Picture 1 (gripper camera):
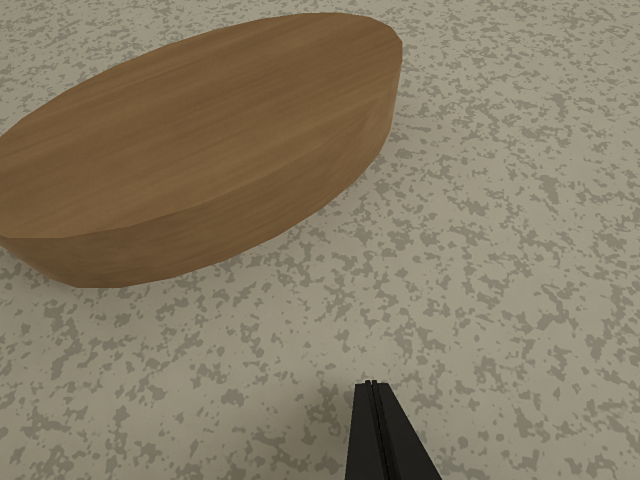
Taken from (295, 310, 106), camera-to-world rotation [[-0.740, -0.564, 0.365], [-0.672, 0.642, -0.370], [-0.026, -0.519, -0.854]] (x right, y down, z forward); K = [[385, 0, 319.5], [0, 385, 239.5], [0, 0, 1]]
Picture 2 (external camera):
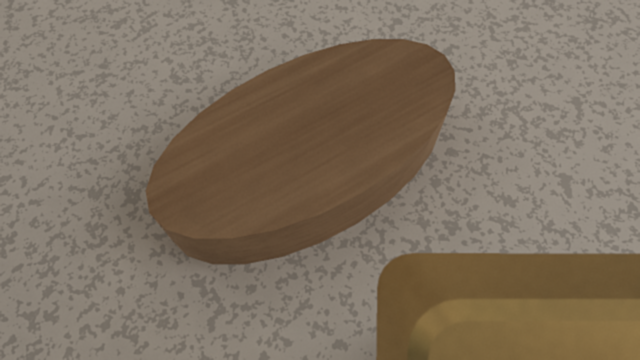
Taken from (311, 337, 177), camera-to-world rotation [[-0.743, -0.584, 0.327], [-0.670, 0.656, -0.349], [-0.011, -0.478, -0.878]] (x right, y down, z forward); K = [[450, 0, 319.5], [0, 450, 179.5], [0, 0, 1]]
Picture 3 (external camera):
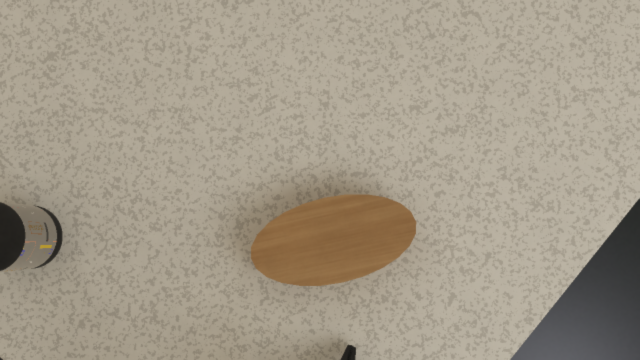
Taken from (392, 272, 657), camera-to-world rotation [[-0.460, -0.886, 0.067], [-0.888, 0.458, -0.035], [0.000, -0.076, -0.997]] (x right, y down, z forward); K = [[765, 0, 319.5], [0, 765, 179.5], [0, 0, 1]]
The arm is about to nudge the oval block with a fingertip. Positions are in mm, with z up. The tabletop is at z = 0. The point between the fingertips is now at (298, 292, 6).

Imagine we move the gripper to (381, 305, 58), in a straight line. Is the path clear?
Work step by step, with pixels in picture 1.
Path of the gripper's tip: (370, 397) to (12, 97)
Height above the table: 6 mm to 58 mm
Nothing is in the way.
Answer: Yes.

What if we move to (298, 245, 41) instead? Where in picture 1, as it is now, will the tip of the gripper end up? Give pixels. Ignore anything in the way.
(523, 192)

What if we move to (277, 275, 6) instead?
(485, 405)

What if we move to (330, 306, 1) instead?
(241, 358)
